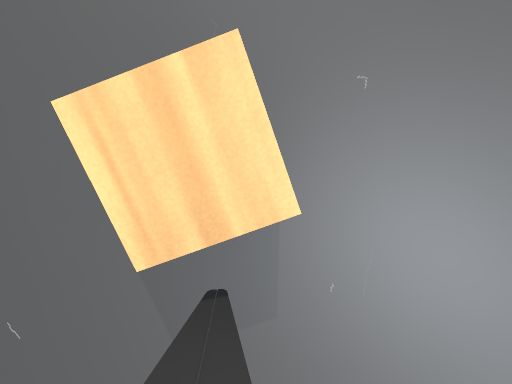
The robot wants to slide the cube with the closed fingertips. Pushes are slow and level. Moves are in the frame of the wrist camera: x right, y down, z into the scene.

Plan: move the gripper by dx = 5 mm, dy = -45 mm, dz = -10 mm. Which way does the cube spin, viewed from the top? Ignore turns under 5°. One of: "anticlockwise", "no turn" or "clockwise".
anticlockwise

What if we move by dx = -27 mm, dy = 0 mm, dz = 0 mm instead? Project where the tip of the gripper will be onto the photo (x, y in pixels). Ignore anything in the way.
(124, 294)
